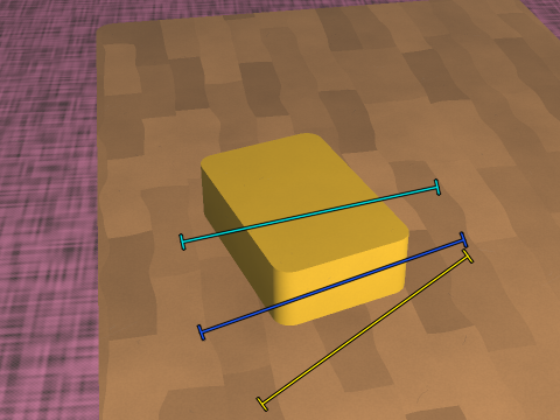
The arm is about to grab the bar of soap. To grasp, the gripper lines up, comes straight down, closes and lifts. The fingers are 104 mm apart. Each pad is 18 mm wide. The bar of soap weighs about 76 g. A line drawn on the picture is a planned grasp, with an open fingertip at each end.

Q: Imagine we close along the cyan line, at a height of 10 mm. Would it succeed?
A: Yes.
